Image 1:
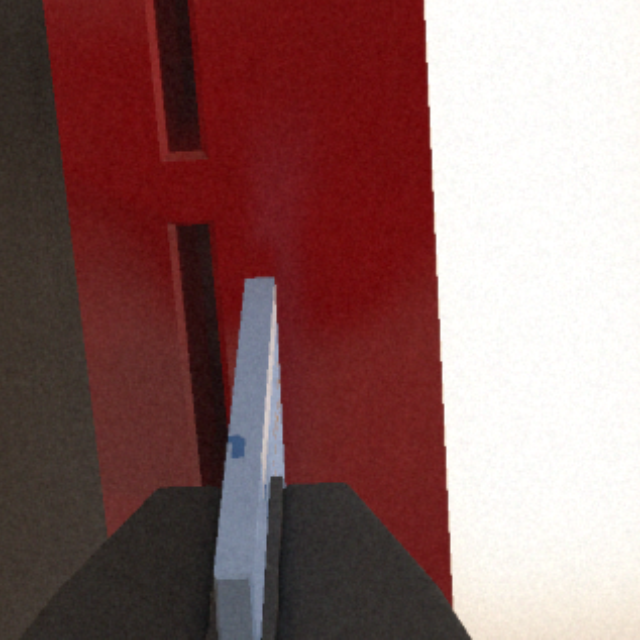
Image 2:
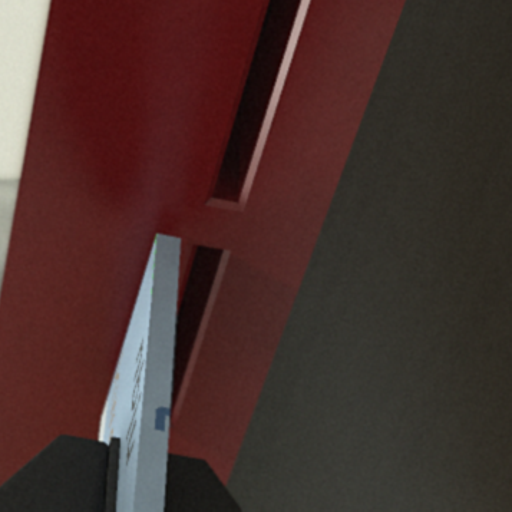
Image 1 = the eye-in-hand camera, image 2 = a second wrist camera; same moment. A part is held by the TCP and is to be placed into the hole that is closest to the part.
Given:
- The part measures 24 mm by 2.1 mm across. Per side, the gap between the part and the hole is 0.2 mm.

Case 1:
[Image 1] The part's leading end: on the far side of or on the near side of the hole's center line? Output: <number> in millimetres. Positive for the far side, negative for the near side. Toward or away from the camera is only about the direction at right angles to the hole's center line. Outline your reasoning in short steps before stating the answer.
Image 1: leading end at [267, 419], hole at [205, 376]
Image 2: leading end at [139, 331], hole at [183, 341]
Let g be the gap along the axis, d the offset away from image 1's camera, and s the offset to the right in image 1
s ≈ 5.0 mm
In image 1 it looks 2.5 mm out along the axis: 0.5 g + 0.87 d - 0.03 s = 2.5
In image 2 it looks -0.6 mm out along the axis: 0.74 g - 0.63 d - 0.22 s = -0.6
Solving: g = 2.2 mm, d = 1.8 mm
Final answer: 1.8
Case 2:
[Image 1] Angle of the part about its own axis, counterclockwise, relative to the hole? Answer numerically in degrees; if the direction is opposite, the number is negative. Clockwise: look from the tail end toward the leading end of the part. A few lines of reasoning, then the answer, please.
Across its leading end, its midline runs from [253, 419] to [282, 419]
Matched to the hole, that would run from [253, 420] to [282, 418]
So it's rolled about 2° clockwise
Final answer: -2
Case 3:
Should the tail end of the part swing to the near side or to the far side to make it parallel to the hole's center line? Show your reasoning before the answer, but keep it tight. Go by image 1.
If it were straight, the part would be seen about 31° from end-on
It's seen about 34° from end-on
Its tail end leans 34 - 31 = 3° to the far side, so its leading end points to the near side
Final answer: Near side
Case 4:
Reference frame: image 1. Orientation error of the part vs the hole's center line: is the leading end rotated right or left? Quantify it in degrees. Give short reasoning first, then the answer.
Leading end at [267, 419]
20 mm back along its center line: [255, 604]
If it were straight, that would be at [253, 590]
The difference has a component of 3.0 px right
At about 16.04 px/mm, that's 3.0 / 16.04 = 0.2 mm
Its tail end leans asin(0.2 / 20) = 1° that way, so its leading end points left
Final answer: 1° left
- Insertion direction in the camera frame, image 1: [-0.02, -0.30, 0.95]
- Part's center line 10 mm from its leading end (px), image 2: [131, 416]
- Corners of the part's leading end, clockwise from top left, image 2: [157, 232], [180, 237], [123, 420], [101, 416]
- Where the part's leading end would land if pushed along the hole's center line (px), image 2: [140, 314]
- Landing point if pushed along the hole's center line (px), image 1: [269, 404]
